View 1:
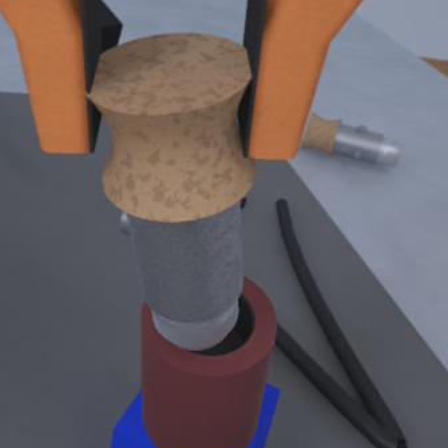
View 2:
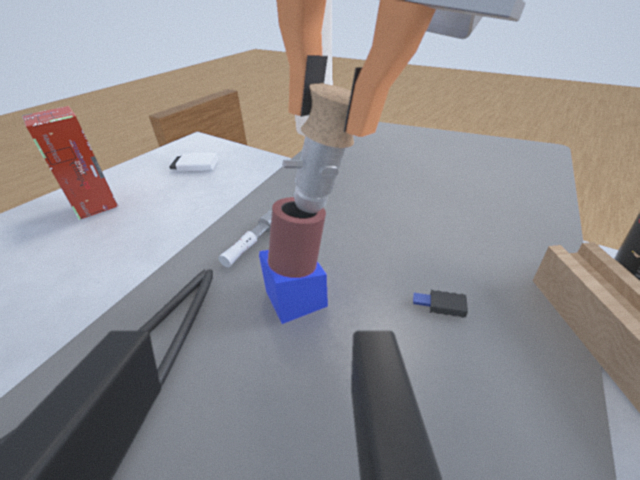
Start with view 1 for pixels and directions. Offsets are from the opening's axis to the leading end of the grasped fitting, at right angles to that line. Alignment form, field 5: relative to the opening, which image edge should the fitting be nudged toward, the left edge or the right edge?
Right edge
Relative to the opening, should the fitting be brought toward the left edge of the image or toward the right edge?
It should be brought toward the right edge.
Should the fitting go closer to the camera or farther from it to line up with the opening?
Farther
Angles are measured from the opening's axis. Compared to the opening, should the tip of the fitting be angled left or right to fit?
Left.
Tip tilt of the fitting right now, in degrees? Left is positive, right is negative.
-7°
